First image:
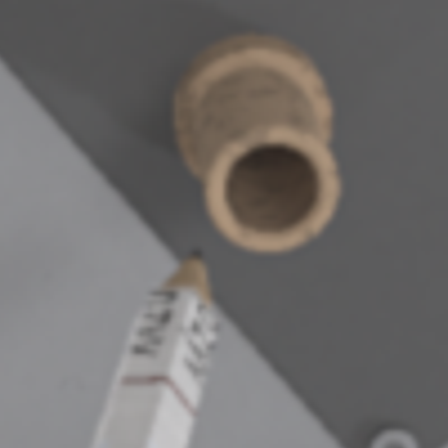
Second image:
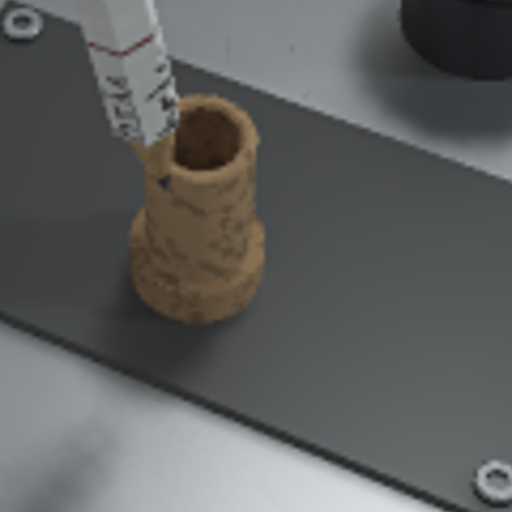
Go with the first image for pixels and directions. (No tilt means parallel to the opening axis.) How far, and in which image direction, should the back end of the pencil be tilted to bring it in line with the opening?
11° to the right

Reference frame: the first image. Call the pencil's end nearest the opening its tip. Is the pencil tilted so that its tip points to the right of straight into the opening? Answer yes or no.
yes

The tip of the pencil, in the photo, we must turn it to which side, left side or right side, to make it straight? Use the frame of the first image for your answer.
left

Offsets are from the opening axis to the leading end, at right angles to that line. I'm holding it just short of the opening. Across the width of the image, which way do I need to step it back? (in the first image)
To the right.

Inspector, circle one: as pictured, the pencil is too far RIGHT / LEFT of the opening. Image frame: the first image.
Left

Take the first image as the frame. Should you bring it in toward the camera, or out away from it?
In toward the camera

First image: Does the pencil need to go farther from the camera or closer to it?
Closer to the camera, by 4.7 mm.
